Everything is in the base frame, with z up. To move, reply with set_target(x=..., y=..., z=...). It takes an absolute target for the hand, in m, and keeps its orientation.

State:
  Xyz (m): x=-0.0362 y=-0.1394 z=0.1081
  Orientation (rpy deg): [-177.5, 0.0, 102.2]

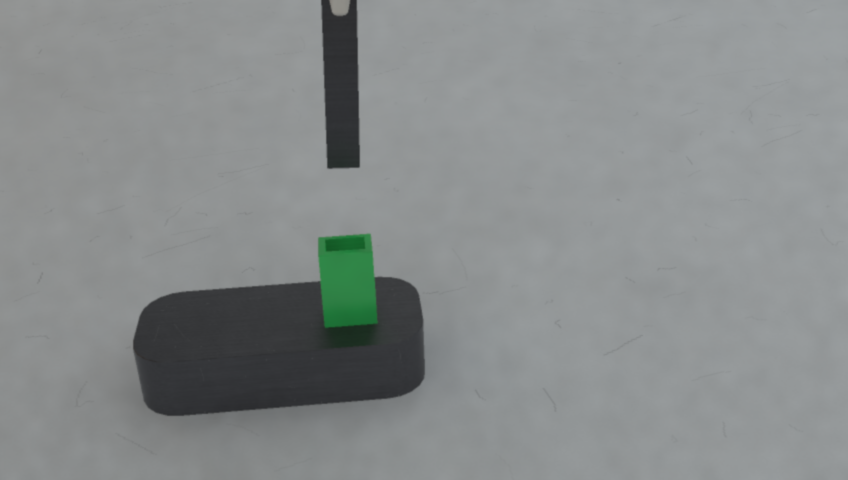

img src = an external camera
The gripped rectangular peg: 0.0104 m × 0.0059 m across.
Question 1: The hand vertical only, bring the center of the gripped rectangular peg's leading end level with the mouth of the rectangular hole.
set_target(x=-0.0362, y=-0.1394, z=0.0965)
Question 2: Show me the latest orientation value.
[-177.5, 0.0, 102.2]
